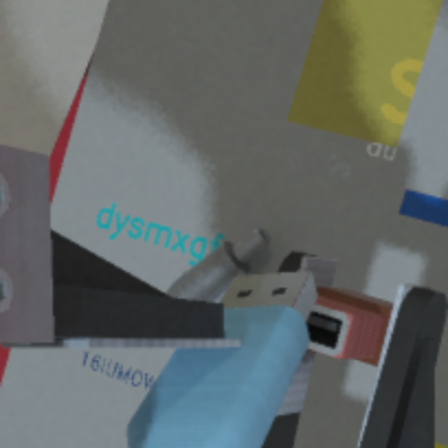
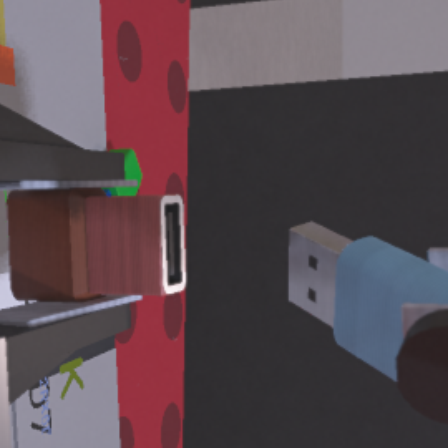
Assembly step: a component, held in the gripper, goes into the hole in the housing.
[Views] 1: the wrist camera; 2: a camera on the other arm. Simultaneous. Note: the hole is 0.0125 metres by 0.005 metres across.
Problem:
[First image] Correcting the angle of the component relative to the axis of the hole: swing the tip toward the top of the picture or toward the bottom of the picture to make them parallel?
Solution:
Down
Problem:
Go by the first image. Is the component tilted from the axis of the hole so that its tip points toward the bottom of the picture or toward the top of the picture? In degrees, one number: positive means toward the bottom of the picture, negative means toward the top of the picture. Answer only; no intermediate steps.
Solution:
-32
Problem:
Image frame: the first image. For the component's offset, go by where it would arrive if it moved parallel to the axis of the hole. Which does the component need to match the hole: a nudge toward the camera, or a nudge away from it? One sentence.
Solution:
It needs a nudge away from the camera.
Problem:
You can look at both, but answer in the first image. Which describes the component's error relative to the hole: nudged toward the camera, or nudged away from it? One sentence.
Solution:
It's nudged toward the camera.
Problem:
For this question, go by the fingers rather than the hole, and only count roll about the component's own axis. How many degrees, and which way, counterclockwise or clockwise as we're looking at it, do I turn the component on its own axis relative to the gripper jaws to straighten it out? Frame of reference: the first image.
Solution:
3 degrees clockwise
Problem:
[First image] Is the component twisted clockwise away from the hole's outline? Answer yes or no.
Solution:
No
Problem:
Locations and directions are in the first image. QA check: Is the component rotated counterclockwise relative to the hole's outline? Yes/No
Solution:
Yes
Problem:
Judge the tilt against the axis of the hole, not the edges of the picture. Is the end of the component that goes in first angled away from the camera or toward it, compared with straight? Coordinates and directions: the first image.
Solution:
away
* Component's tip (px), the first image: (276, 286)
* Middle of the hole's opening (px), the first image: (306, 324)
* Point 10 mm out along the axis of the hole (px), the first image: (276, 323)
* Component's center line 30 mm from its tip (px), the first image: (209, 407)
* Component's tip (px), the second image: (299, 260)
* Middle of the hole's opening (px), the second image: (173, 244)
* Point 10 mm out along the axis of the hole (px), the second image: (233, 244)
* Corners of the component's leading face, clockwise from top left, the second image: (288, 227), (312, 220), (310, 292), (287, 300)
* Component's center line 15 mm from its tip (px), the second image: (369, 299)
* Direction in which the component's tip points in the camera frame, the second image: [-0.56, -0.35, 0.75]
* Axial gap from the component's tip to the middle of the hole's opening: 18 mm
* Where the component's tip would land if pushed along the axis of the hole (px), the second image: (192, 260)
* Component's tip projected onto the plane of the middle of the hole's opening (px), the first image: (332, 291)
